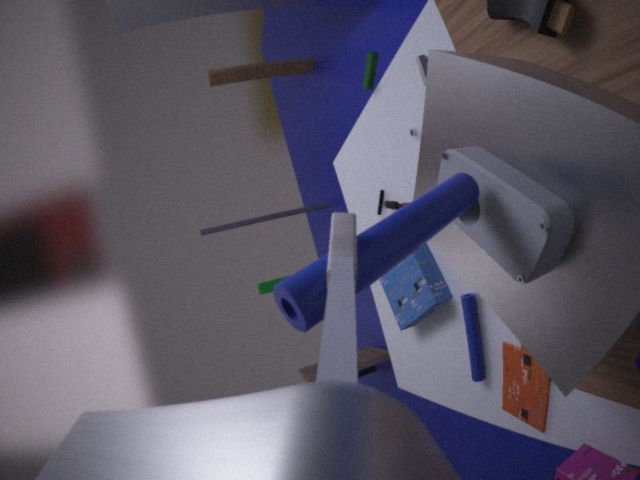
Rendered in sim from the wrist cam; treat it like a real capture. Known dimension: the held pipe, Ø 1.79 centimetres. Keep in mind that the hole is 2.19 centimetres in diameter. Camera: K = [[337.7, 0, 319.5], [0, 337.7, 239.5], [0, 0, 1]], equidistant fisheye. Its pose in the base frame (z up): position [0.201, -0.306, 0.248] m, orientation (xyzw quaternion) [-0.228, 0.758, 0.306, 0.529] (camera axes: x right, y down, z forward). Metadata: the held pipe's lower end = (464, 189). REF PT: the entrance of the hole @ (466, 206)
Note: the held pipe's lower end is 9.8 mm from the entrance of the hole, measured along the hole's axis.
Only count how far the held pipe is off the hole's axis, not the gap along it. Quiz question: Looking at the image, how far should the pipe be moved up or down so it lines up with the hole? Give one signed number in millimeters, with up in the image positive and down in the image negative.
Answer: -9.2 mm
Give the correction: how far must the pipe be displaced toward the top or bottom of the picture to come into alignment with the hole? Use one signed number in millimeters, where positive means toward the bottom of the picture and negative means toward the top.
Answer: +9.2 mm
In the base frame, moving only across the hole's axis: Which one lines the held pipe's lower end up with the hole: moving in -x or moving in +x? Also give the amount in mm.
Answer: +x, 2.2 mm
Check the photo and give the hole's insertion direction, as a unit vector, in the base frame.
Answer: [0.00, 0.00, -1.00]
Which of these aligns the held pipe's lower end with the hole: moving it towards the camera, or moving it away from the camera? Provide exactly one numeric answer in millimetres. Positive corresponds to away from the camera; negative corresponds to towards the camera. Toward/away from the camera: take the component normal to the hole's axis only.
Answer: 12.5
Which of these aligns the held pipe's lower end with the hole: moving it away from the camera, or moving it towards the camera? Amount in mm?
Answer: away, 12.5 mm
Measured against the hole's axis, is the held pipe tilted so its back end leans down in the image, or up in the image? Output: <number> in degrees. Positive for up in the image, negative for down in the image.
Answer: -13.9
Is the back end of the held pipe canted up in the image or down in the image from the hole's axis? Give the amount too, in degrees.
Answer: down, 13.9°
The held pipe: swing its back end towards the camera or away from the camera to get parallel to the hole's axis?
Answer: away
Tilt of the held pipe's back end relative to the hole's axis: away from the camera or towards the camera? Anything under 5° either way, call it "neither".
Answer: towards
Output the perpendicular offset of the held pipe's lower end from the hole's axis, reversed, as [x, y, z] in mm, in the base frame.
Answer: [2.2, 15.3, 0.0]
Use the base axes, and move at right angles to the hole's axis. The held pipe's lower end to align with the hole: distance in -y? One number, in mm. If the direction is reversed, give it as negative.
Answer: -15.3
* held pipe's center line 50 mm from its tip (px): (407, 229)
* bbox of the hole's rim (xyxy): [454, 187, 480, 225]
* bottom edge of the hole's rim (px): (470, 225)
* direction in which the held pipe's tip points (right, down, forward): [0.75, -0.43, 0.50]
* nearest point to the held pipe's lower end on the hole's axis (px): (453, 209)
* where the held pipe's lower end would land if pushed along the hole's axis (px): (477, 186)
